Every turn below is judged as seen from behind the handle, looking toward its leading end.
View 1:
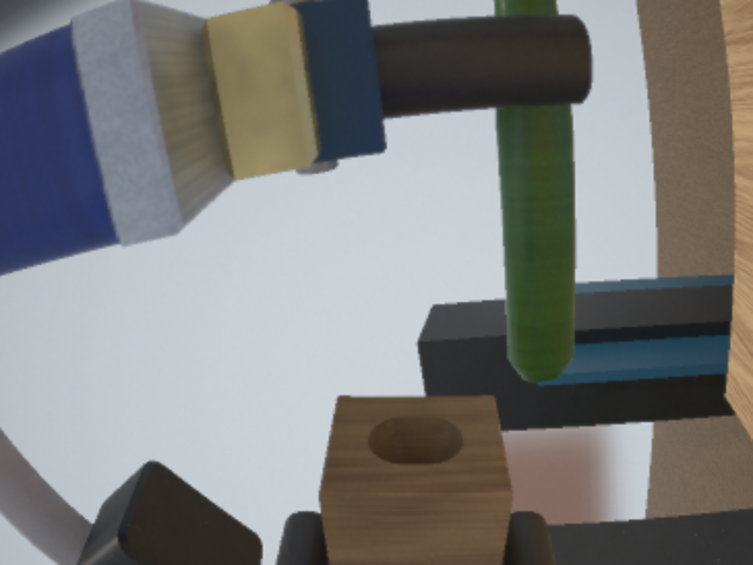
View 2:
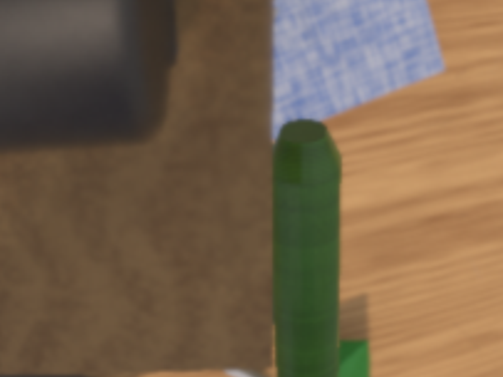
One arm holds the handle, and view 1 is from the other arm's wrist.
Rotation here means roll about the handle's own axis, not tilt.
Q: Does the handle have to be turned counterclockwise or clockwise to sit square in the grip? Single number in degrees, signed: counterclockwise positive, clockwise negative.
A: -4
